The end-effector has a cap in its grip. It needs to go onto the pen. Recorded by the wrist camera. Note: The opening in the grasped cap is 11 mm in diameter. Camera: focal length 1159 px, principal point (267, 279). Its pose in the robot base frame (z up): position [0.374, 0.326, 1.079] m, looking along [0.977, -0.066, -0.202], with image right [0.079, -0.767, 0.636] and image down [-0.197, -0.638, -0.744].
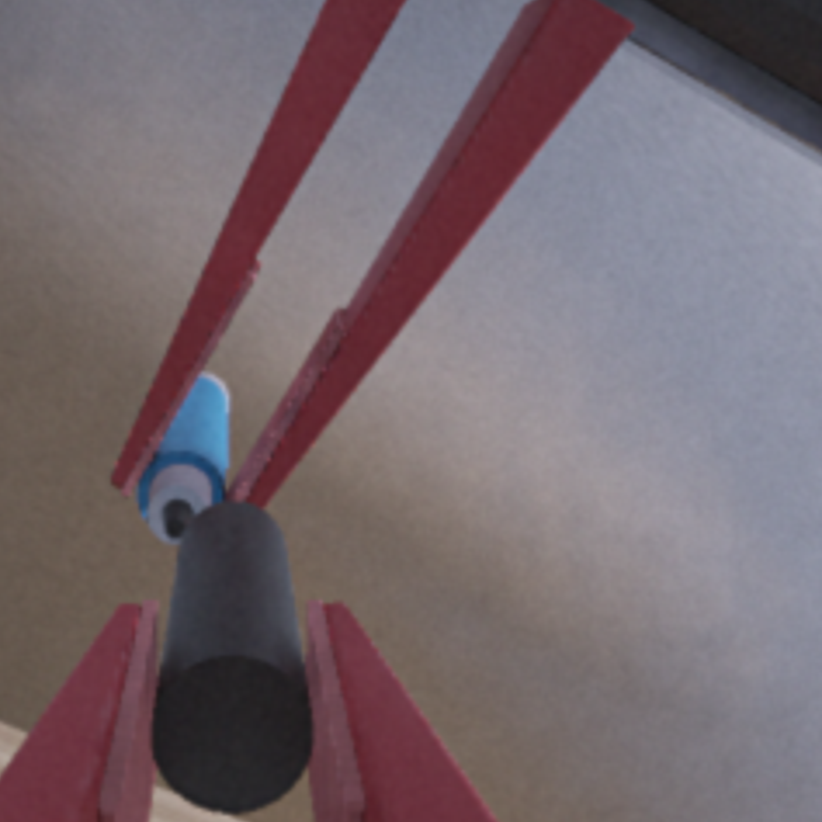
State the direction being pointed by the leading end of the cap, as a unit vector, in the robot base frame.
[0.99, 0.00, -0.17]
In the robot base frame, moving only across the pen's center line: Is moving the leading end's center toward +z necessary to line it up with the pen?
no
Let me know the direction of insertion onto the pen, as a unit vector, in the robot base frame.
[0.99, 0.00, -0.17]
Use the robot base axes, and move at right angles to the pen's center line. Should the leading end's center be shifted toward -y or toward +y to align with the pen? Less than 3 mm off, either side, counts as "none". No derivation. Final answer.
+y
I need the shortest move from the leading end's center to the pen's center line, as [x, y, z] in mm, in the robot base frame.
[-0.6, 7.1, -3.5]
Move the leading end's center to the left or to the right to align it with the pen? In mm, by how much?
7.8 mm left
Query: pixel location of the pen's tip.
(175, 529)
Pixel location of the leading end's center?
(232, 553)
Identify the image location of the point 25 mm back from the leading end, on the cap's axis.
(232, 623)
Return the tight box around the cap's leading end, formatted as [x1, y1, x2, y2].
[178, 500, 286, 605]
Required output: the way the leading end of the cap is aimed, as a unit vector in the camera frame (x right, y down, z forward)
[-0.03, -0.07, 1.00]
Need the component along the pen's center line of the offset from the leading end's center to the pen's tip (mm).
4.7
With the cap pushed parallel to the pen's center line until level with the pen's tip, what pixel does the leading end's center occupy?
(232, 542)
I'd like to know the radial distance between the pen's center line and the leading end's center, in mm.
7.9
